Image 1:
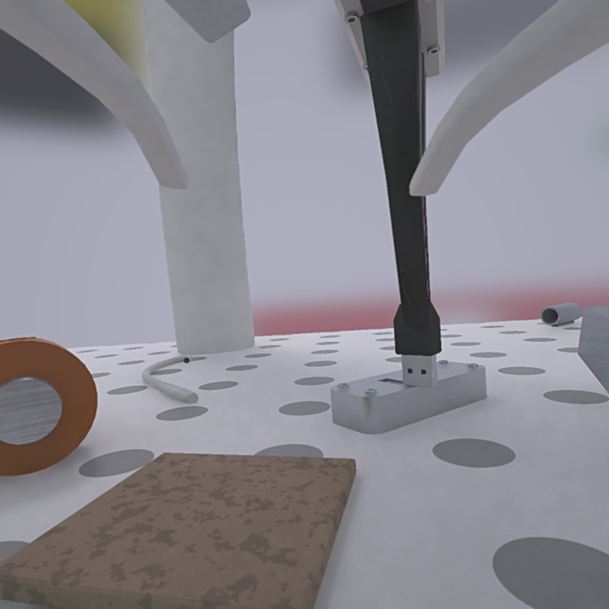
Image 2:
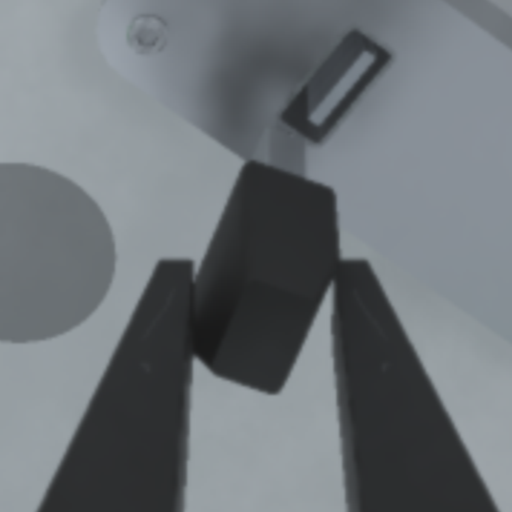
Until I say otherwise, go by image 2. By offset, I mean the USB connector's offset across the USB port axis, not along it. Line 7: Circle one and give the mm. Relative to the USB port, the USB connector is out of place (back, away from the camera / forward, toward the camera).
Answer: Back, away from the camera, 10.3 mm

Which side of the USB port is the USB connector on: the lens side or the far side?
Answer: the far side

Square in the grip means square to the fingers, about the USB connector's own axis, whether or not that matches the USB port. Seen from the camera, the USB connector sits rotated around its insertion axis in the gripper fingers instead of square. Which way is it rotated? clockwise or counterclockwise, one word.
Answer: clockwise

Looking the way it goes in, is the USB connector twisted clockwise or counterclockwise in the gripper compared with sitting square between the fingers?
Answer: It's twisted clockwise in the gripper.

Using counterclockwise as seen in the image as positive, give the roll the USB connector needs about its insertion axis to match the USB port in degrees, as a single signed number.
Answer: -16

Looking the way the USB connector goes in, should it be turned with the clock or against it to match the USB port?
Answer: With it

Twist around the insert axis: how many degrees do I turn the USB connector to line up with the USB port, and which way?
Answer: 16°, clockwise

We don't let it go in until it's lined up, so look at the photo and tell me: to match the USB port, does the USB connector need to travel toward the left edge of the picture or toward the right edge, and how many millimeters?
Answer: Toward the right edge, 7.5 mm

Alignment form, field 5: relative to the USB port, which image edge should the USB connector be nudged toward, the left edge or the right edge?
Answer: Right edge
